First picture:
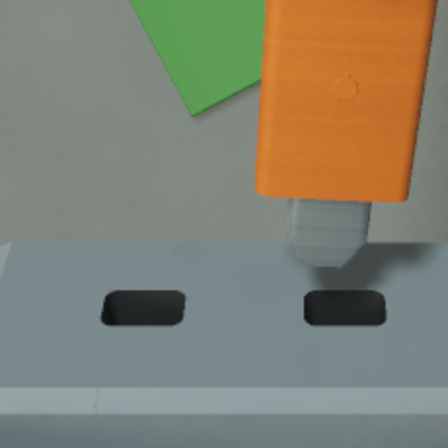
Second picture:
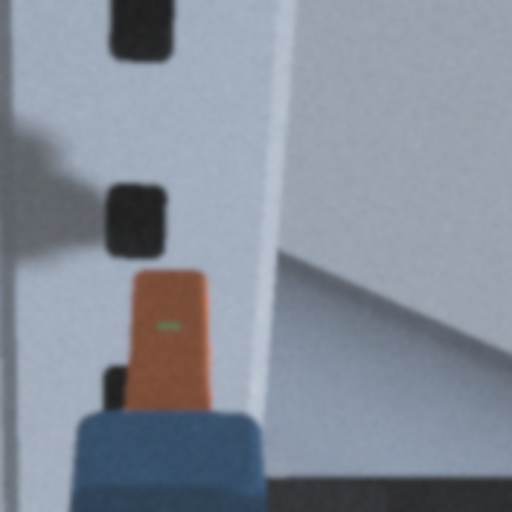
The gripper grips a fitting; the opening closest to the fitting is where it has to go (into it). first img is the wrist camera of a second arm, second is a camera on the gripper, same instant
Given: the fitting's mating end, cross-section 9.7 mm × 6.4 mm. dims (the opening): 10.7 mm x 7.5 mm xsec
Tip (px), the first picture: x=322, y=258
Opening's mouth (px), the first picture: x=344, y=308
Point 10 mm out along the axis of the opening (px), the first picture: x=346, y=245
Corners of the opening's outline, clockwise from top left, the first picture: x=303, y=290, x=384, y=290, x=387, y=326, x=304, y=326
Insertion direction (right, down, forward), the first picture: [-0.01, 0.81, 0.58]
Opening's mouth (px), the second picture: x=136, y=221
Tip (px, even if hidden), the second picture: x=170, y=293
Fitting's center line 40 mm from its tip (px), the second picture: x=168, y=483
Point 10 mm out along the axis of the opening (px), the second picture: x=135, y=264
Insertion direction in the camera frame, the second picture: [-0.04, -0.57, 0.82]
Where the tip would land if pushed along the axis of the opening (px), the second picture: x=169, y=245
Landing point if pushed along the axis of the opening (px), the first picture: x=321, y=328
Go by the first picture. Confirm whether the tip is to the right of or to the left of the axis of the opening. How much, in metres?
Left, 0.003 m
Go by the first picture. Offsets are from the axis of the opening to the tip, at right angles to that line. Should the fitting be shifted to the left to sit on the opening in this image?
No
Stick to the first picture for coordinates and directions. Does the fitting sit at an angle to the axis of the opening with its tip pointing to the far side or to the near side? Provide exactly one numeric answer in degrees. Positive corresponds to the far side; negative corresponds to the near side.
-1
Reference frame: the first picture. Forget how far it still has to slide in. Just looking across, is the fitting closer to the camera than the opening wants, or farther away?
closer
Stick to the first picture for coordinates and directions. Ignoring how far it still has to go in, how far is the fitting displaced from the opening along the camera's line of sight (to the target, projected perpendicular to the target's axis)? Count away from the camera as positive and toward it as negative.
-4 mm
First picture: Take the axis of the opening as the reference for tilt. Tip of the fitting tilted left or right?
Left
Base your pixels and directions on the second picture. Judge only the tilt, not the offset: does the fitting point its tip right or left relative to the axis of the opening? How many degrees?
Right, 1°
